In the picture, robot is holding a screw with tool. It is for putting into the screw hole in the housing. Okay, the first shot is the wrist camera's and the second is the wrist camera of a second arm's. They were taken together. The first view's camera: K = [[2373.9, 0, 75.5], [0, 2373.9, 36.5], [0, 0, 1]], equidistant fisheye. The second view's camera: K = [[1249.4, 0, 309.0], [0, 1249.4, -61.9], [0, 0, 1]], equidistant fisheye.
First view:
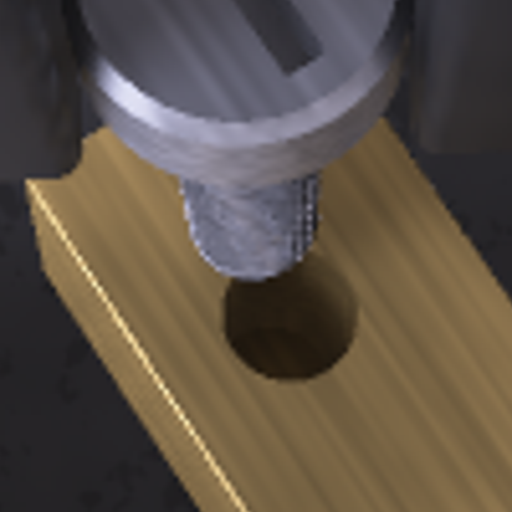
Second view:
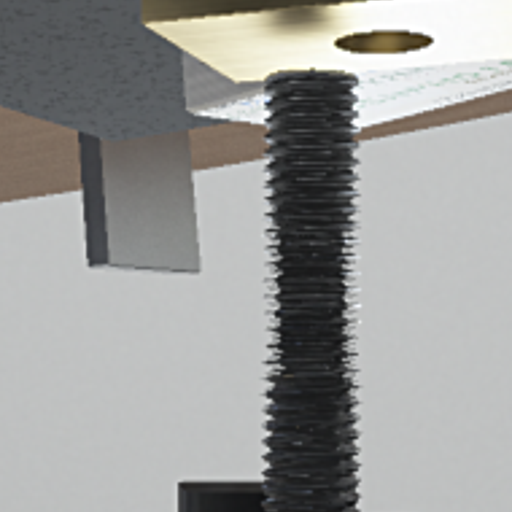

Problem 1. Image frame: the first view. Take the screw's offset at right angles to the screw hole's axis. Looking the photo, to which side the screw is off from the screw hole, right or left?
Left

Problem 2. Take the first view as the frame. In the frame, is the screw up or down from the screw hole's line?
It's up from the line in the frame.

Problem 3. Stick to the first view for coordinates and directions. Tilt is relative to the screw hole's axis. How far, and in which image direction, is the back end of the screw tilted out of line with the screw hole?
3° to the left
